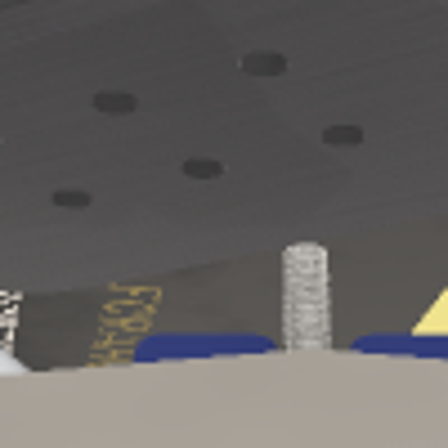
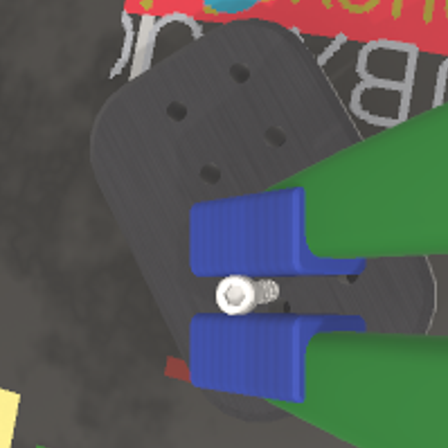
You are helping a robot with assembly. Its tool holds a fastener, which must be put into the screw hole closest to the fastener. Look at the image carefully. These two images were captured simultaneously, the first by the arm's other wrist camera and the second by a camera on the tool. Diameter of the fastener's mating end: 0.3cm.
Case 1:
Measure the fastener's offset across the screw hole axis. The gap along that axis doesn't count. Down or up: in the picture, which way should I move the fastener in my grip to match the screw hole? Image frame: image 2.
down
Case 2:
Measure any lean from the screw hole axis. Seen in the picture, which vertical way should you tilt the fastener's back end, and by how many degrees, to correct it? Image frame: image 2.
Up, 2.0°
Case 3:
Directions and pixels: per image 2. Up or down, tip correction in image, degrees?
Down 2.0°
